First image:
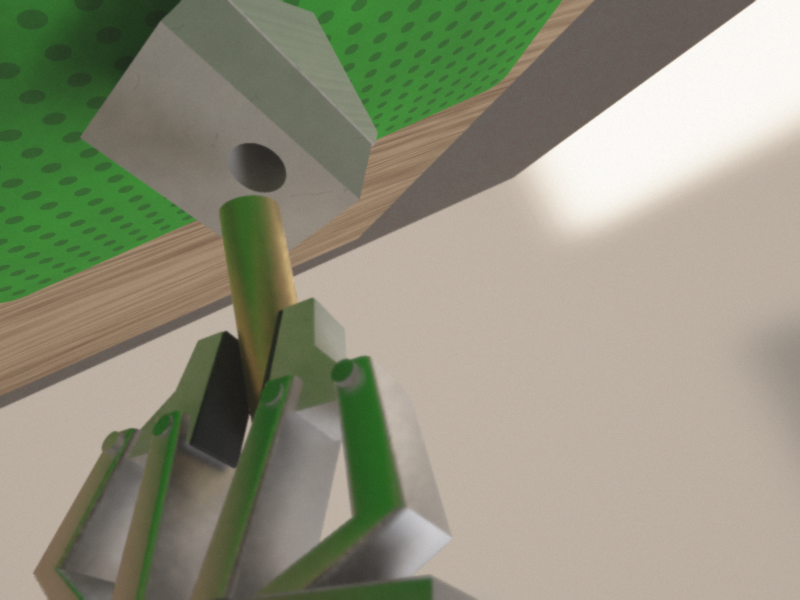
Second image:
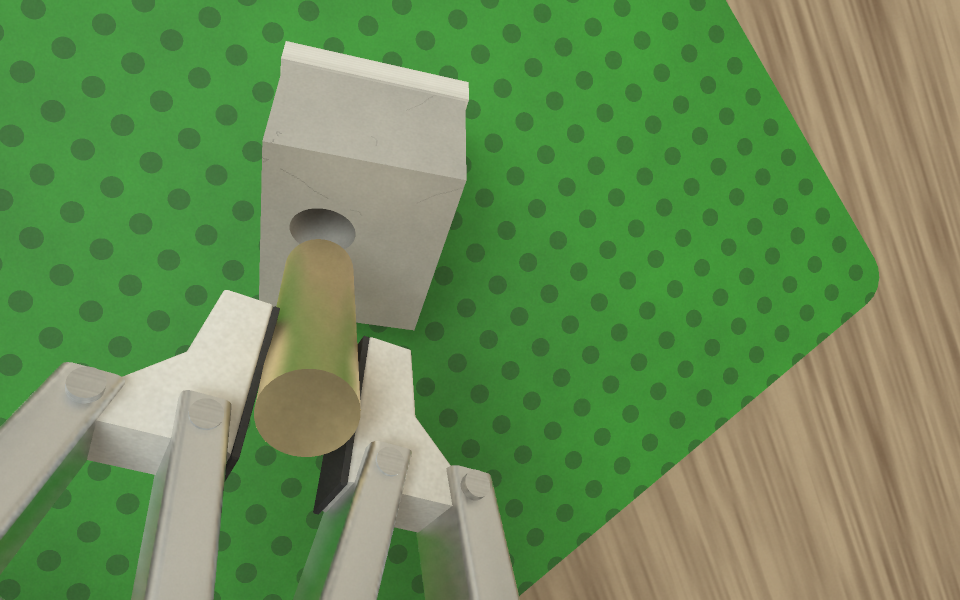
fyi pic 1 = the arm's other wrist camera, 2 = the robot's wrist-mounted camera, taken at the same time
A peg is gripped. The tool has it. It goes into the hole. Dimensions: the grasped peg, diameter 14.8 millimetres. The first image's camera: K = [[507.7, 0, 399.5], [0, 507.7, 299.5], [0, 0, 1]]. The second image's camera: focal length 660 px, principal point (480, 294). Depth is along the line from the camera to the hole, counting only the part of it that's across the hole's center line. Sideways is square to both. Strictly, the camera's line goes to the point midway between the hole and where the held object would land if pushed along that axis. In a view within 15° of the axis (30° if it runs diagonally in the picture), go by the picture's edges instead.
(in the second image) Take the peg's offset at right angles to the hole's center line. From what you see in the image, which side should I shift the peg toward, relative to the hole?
The left
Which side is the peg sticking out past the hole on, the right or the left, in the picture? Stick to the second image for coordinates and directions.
right
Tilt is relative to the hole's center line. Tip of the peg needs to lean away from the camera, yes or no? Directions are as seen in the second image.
No
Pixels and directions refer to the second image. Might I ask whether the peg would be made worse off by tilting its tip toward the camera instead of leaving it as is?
No
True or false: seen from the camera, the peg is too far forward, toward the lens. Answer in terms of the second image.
True
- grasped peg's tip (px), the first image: (249, 211)
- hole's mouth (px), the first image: (257, 168)
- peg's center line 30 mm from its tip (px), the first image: (269, 324)
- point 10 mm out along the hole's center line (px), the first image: (246, 191)
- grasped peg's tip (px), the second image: (319, 270)
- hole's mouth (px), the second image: (322, 231)
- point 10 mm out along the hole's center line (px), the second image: (317, 263)
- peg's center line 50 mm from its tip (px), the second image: (310, 387)
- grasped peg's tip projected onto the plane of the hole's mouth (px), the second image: (327, 223)
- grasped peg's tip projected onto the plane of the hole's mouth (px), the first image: (264, 177)
